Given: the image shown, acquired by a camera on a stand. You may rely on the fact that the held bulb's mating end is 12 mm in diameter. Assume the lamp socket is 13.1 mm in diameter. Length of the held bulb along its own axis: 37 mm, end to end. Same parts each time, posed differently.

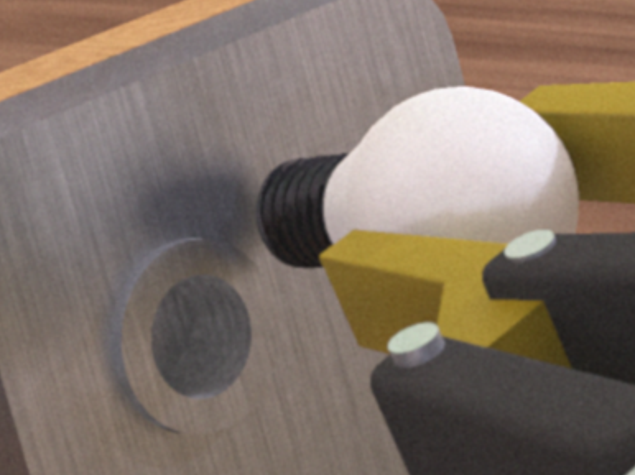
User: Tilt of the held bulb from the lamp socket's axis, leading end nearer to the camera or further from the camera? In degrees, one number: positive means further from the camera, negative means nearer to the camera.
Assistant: 1
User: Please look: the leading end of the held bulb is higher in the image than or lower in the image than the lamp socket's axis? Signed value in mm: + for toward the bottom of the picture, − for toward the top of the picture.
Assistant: -13.5
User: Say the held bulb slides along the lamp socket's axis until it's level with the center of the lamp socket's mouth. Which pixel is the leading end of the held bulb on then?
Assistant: (268, 213)
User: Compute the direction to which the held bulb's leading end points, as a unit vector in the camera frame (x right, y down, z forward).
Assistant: [-0.57, 0.05, 0.82]

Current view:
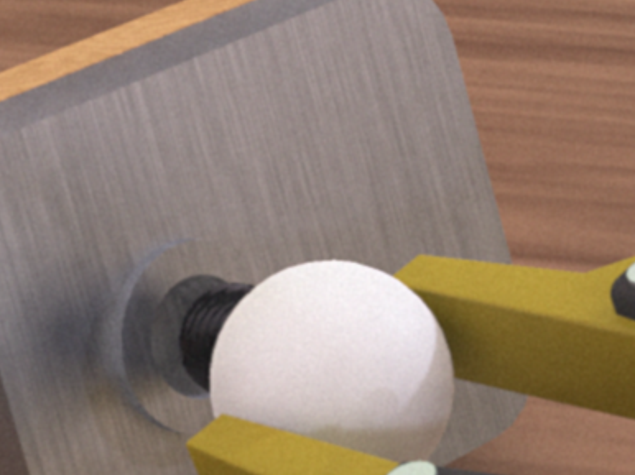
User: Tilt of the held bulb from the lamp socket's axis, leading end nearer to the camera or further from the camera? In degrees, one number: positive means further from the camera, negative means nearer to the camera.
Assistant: 14
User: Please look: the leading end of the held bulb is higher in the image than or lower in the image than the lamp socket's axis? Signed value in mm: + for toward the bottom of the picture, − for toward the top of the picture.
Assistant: -0.1
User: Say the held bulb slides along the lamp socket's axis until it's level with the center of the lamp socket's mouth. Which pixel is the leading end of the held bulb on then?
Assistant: (189, 334)
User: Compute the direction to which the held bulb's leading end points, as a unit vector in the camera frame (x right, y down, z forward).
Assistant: [-0.34, -0.10, 0.93]

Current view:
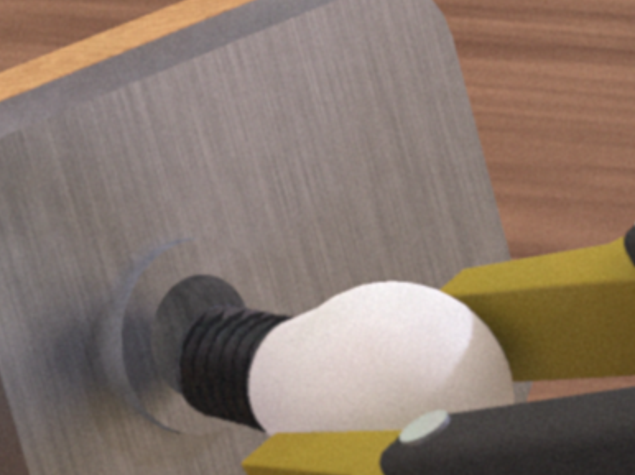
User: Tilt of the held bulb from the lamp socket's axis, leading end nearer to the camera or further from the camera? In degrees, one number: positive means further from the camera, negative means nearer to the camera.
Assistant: -5
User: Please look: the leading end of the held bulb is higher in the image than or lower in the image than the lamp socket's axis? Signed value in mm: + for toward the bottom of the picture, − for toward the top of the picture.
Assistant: 2.2
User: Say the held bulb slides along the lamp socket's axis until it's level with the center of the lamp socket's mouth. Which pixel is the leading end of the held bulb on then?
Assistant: (173, 355)
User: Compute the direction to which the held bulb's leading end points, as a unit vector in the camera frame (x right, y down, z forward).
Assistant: [-0.62, -0.10, 0.77]

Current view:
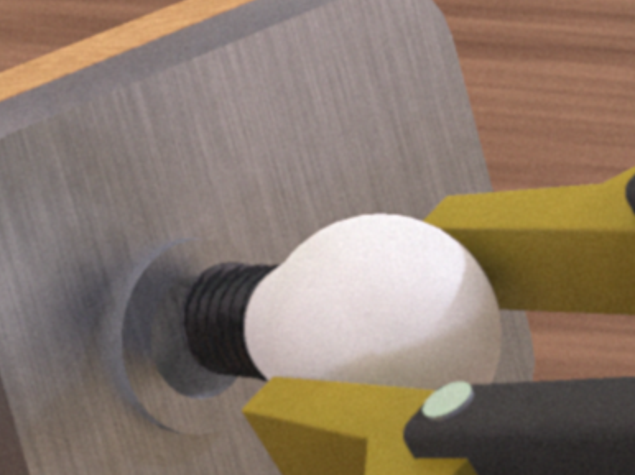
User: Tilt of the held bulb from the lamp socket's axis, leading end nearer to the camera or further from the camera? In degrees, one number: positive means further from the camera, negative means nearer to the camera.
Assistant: 1
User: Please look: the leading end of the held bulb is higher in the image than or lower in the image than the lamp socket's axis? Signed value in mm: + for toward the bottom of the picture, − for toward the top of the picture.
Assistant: -2.1
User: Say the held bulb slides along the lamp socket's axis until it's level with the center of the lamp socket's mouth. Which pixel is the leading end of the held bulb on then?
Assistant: (197, 316)
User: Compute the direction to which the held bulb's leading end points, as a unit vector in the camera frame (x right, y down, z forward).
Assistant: [-0.55, -0.01, 0.83]

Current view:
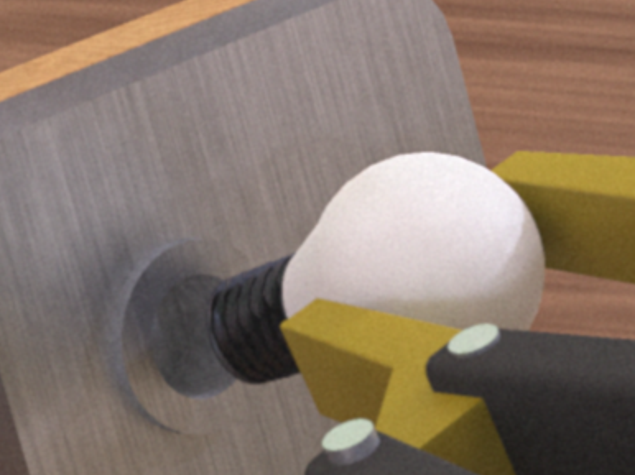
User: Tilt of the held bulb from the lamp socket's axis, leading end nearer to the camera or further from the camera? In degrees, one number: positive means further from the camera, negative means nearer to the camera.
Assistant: -6
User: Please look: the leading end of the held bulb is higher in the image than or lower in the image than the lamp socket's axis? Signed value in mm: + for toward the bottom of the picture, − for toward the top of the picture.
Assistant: -0.9
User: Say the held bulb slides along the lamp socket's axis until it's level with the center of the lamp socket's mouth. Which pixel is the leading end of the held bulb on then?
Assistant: (216, 329)
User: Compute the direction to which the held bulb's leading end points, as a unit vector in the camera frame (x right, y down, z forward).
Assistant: [-0.65, 0.27, 0.71]

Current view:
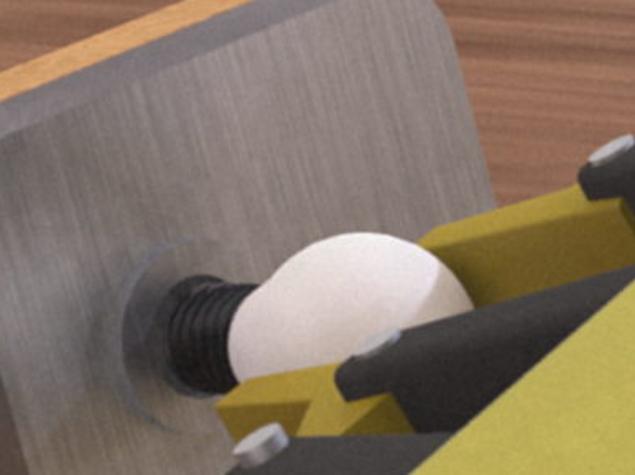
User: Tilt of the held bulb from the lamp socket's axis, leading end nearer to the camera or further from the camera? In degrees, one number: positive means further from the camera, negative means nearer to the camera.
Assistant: 0
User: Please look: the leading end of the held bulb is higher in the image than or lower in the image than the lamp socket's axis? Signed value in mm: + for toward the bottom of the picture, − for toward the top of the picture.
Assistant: 0.0
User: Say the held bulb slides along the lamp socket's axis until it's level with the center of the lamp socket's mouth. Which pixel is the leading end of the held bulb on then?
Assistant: (205, 337)
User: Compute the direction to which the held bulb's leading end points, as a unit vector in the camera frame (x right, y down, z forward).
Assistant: [-0.57, 0.00, 0.82]

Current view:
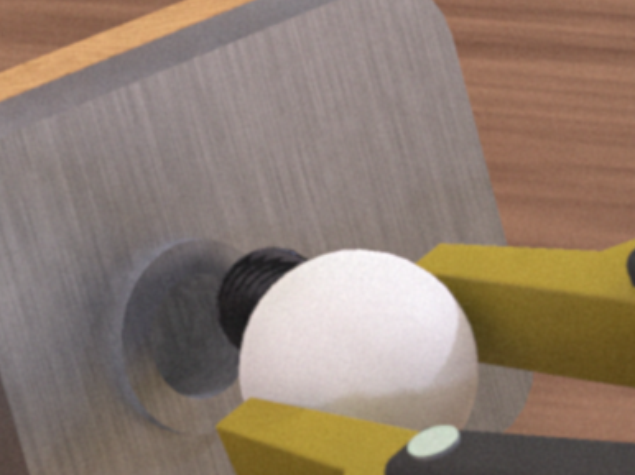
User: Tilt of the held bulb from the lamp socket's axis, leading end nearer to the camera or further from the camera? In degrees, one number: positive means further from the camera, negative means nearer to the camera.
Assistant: 16
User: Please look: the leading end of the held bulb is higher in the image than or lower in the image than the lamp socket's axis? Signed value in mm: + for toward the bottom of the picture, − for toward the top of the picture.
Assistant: -4.4
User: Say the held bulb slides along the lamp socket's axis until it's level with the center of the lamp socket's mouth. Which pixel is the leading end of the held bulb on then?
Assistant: (241, 298)
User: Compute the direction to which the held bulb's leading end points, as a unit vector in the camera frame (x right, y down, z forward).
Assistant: [-0.30, -0.21, 0.93]
